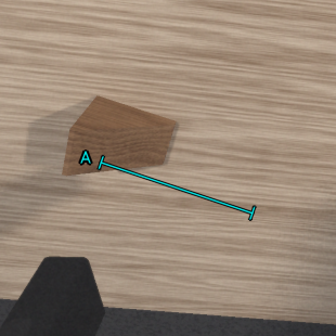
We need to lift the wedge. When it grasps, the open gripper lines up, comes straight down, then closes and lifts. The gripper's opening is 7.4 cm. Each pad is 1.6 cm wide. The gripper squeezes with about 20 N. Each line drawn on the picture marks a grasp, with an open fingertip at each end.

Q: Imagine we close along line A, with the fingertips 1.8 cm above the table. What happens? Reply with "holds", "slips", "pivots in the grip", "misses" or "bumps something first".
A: bumps something first
